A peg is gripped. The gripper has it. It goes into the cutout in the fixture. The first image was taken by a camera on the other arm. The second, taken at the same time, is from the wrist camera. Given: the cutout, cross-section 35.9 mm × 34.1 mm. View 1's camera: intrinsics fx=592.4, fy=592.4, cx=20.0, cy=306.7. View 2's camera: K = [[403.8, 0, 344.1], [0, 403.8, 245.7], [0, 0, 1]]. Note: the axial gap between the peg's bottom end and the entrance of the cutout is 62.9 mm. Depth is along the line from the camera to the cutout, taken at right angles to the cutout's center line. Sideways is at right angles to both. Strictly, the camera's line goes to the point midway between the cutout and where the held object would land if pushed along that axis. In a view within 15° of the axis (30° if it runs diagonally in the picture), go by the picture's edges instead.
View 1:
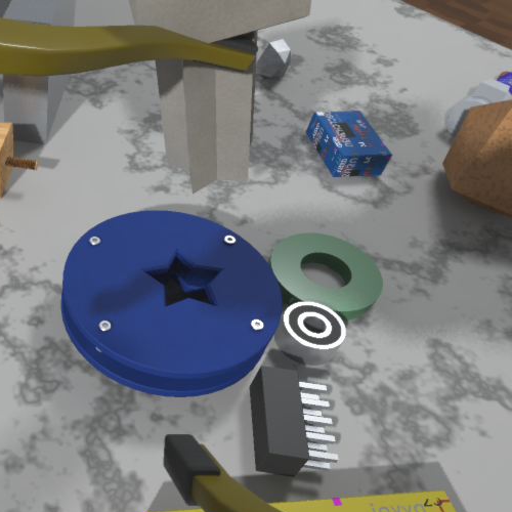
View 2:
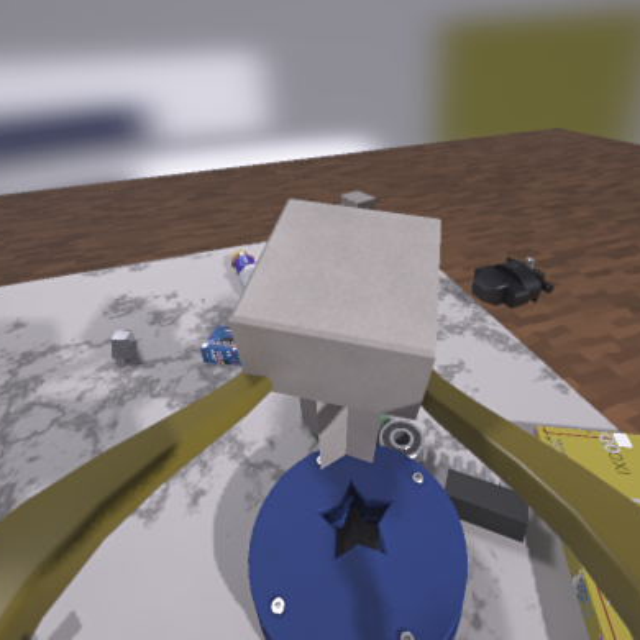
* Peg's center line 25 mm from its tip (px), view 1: (210, 113)

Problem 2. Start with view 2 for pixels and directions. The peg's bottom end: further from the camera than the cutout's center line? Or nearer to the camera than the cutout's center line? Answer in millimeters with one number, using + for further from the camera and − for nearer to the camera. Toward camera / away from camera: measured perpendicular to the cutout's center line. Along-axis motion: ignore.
-2
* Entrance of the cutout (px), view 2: (356, 519)
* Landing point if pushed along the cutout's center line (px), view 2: (349, 523)

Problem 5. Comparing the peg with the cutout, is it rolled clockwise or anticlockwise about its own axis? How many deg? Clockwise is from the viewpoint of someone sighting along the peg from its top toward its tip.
1 degree anticlockwise
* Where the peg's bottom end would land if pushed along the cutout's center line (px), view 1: (178, 274)
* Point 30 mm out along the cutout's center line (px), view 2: (353, 479)
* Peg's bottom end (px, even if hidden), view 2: (342, 431)
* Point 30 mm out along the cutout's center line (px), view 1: (200, 231)
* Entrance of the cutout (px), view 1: (185, 279)
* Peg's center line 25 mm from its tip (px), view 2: (343, 403)

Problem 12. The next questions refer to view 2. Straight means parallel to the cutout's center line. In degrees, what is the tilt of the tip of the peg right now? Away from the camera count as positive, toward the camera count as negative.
+18°

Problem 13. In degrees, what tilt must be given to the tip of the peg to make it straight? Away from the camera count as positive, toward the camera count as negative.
-18°

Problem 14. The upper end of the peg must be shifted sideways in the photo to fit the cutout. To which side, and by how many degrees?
Left, 3°

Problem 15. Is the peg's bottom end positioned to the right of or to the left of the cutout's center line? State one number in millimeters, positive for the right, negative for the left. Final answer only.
-3
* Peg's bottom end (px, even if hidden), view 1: (211, 164)

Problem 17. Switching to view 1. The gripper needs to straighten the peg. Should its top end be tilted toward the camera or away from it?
away
